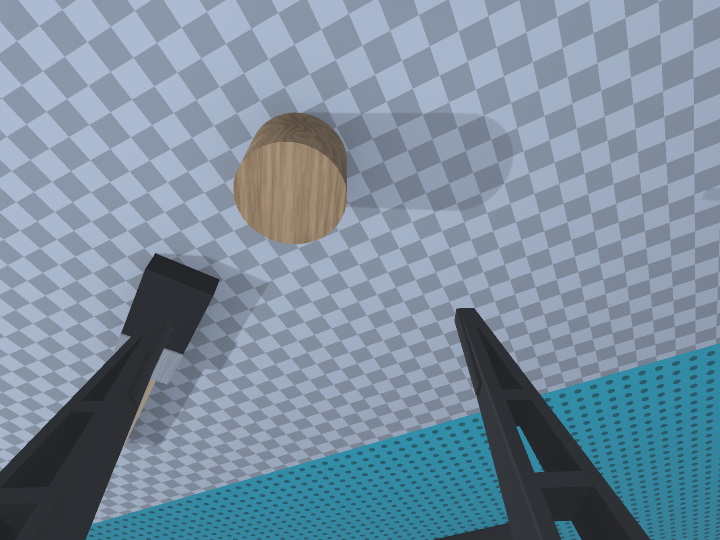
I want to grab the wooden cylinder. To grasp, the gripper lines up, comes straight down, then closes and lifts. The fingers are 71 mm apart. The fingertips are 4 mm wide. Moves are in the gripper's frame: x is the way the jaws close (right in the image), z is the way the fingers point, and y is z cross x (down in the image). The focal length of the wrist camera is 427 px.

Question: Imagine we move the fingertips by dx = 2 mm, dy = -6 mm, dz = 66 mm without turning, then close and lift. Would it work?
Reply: Yes

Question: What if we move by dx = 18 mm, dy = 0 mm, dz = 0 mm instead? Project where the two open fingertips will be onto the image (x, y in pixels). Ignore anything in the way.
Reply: (242, 320) and (525, 312)

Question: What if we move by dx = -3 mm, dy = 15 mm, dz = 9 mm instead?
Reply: (187, 338) and (433, 331)

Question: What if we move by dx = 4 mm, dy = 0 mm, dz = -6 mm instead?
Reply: (181, 338) and (478, 330)

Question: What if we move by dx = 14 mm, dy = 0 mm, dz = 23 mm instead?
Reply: (245, 267) and (487, 260)

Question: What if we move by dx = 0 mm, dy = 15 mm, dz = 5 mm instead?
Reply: (191, 348) and (445, 341)

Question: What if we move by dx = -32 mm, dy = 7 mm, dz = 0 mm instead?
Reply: (53, 344) and (328, 337)
